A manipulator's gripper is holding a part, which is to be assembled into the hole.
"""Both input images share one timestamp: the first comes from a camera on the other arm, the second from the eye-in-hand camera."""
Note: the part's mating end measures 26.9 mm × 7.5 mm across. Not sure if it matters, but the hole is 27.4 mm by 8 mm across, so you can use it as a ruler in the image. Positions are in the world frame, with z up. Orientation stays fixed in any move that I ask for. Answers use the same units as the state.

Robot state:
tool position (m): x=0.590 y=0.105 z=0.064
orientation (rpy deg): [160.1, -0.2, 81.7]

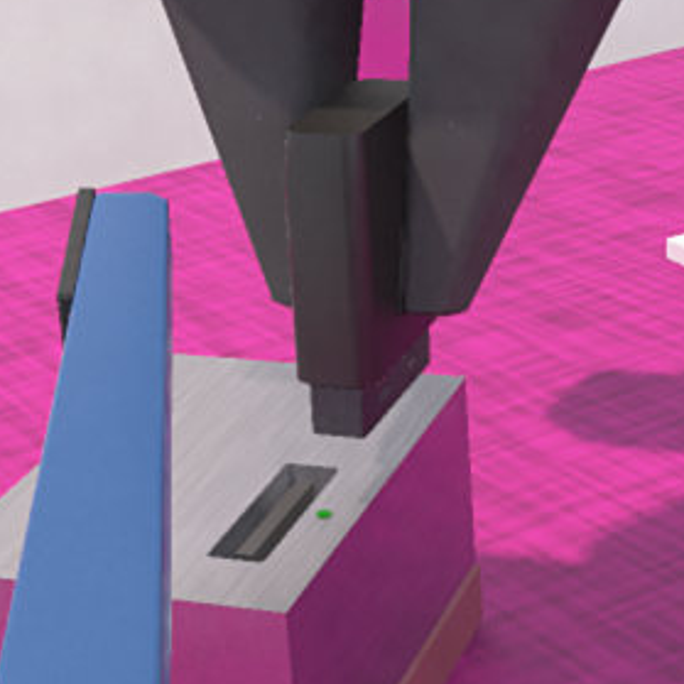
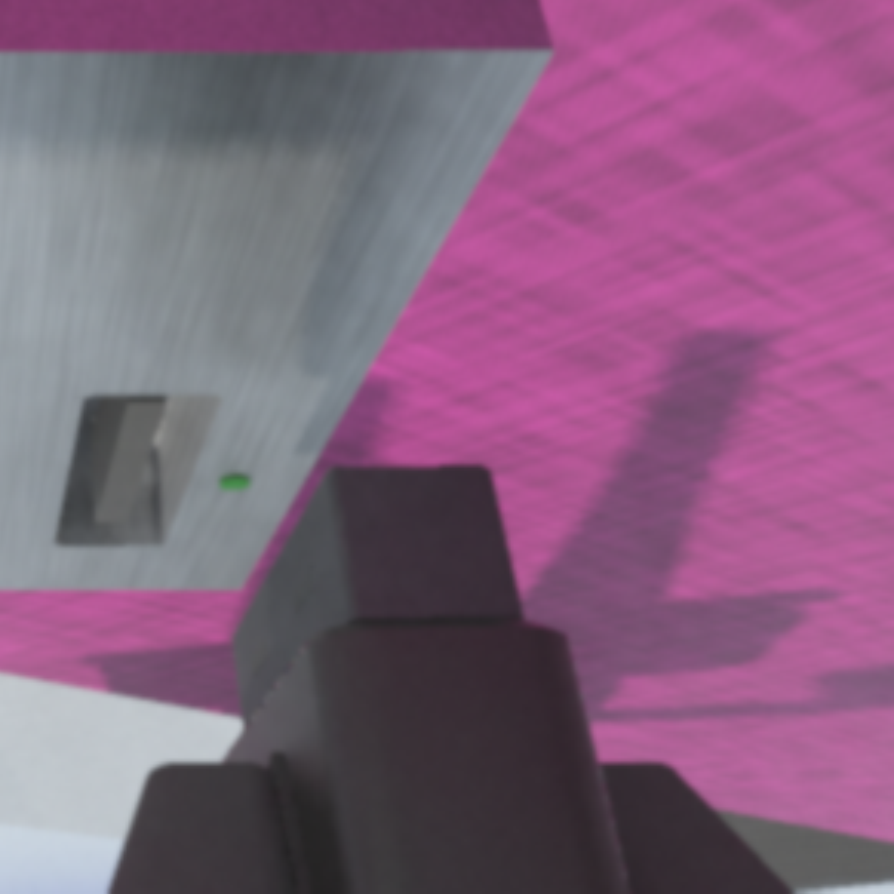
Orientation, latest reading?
[160.1, -0.2, 81.7]
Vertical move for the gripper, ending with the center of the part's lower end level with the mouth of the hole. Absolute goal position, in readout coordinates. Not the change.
x=0.590 y=0.105 z=0.054
